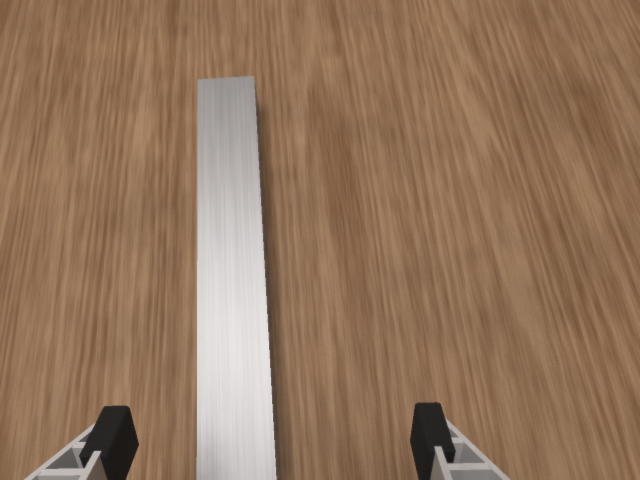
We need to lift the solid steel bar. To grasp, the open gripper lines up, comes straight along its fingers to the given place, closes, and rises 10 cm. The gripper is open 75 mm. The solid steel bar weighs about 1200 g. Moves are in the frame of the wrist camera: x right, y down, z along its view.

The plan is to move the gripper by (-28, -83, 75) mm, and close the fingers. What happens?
The fingers miss it, and close on air.

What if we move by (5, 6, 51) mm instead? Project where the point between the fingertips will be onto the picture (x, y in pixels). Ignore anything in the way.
(301, 387)
